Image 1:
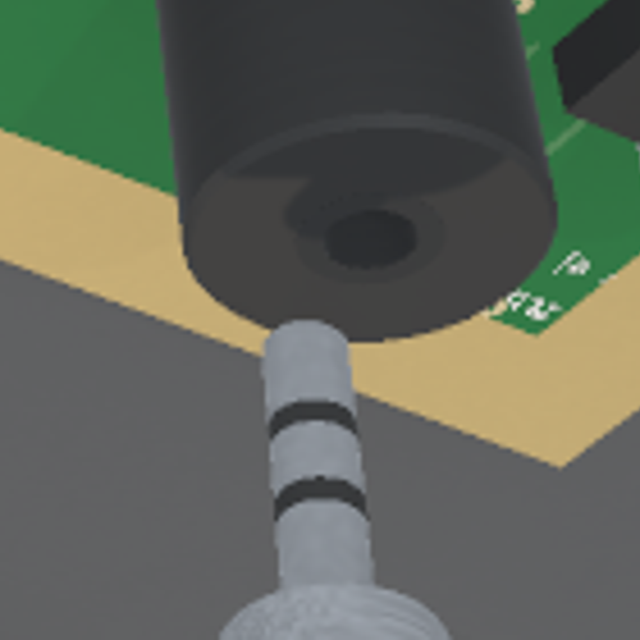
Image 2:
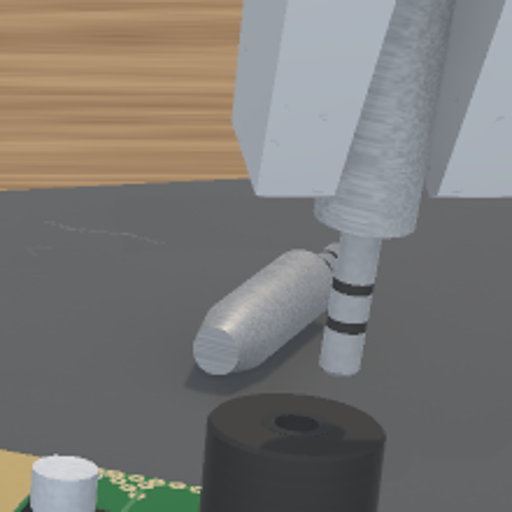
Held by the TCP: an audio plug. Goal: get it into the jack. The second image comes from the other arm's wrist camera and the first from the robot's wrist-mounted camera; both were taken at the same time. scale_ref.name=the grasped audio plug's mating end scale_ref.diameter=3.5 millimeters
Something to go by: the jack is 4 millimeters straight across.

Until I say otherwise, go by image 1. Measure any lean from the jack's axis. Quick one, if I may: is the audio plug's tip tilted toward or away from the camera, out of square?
Away
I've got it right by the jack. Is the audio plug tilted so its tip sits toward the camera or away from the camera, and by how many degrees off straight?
Tip away from the camera, 3.4°
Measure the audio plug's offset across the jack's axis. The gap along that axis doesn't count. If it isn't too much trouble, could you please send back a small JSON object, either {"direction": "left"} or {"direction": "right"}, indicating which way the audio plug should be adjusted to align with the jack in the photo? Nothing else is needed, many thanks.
{"direction": "right"}
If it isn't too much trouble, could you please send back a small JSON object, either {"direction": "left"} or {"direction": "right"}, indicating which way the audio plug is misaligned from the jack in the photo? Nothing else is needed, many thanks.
{"direction": "left"}
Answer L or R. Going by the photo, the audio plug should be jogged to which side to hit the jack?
R
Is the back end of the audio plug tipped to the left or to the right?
left
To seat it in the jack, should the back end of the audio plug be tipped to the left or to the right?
right
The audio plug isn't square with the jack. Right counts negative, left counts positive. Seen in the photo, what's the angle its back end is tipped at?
2.0°
